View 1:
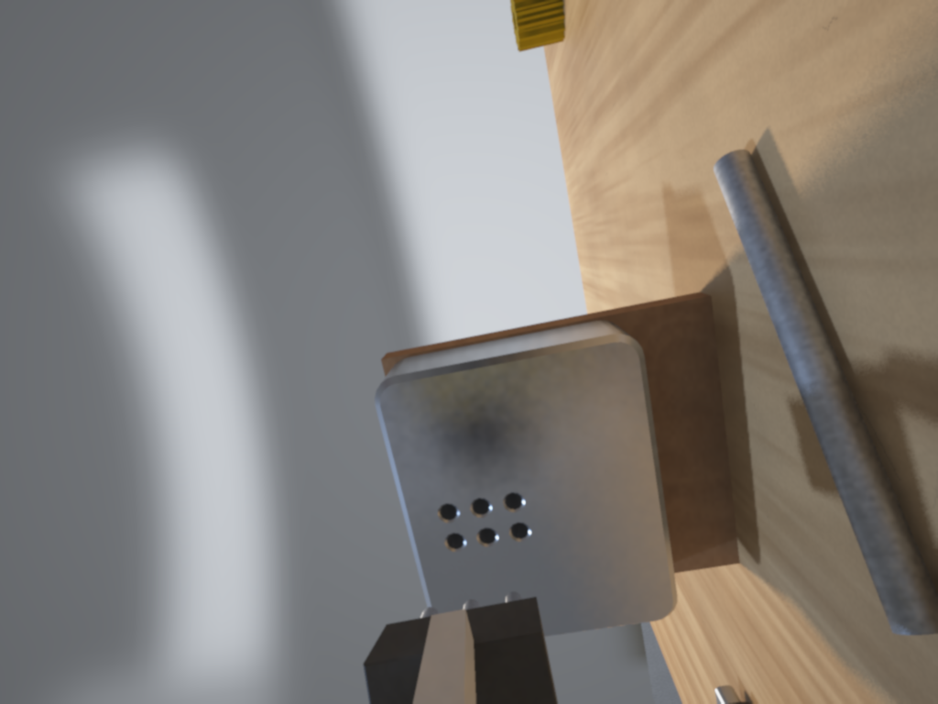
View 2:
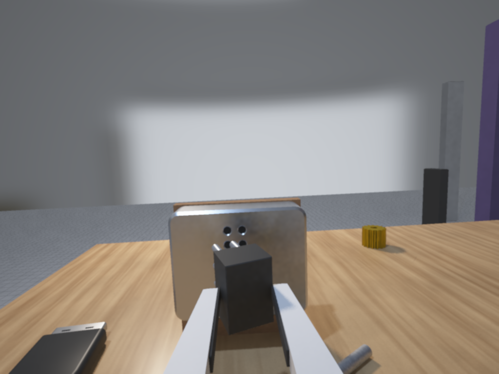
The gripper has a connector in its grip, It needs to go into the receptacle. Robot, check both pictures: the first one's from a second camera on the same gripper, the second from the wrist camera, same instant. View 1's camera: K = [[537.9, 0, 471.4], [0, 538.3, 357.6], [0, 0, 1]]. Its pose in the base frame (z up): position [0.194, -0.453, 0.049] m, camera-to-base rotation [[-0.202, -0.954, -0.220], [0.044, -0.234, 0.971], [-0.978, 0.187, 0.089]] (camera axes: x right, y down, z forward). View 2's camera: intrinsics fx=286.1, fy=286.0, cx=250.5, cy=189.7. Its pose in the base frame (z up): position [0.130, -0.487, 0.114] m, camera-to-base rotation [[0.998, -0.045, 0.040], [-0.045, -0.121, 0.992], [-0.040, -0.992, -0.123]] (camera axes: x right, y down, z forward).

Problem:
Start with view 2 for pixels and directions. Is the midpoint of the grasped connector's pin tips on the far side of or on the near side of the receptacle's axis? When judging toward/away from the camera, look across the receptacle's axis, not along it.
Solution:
near side
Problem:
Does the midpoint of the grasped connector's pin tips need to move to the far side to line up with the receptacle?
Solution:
yes
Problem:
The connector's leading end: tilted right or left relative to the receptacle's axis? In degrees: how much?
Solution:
left, 20°
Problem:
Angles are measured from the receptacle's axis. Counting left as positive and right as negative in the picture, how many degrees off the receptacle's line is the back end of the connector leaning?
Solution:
-20°
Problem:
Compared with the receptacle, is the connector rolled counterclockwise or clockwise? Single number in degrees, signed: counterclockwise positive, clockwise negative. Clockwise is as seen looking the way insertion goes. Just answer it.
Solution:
1
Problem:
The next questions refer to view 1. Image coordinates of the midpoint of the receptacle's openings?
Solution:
[484, 522]
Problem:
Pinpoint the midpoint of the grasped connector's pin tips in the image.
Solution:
[476, 629]
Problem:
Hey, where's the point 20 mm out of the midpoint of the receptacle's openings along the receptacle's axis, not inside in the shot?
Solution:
[482, 574]
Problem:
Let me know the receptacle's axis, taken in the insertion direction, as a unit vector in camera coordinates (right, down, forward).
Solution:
[0.04, -0.23, 0.97]
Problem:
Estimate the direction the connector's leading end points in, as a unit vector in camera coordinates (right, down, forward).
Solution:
[0.07, 0.11, 0.99]
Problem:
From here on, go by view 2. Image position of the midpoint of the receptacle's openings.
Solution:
[235, 244]
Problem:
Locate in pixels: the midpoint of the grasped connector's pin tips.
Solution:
[225, 263]
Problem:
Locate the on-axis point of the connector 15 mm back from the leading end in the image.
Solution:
[236, 278]
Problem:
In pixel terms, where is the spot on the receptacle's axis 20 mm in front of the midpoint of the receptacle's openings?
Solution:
[234, 257]
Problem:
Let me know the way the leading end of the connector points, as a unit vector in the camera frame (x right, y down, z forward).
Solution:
[-0.38, -0.14, 0.91]
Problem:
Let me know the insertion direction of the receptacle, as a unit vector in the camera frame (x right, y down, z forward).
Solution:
[-0.04, -0.12, 0.99]
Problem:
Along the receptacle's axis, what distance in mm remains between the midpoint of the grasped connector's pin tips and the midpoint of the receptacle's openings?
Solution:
30.7 mm
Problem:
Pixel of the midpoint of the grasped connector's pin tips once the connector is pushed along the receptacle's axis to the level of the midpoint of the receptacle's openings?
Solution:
[227, 242]
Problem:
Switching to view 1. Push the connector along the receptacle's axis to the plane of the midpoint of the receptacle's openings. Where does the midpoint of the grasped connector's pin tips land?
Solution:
[480, 538]
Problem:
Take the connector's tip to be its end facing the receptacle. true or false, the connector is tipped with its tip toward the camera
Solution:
false
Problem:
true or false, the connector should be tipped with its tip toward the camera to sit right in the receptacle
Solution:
true
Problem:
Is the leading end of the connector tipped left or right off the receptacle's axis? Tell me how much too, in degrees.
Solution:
right, 2°
